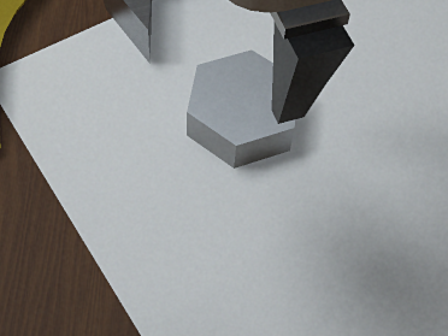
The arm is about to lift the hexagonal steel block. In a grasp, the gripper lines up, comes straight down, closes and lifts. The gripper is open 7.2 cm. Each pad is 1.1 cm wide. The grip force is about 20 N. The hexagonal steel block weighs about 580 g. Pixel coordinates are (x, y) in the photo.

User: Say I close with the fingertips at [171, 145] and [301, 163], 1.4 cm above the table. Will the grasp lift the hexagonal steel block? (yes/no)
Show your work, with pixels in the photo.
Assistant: Way in: clear.
The fingers overlap it by 0.9 cm from their tips.
They meet a corner or a slope.
That's too steep for friction to hold.
Answer: no
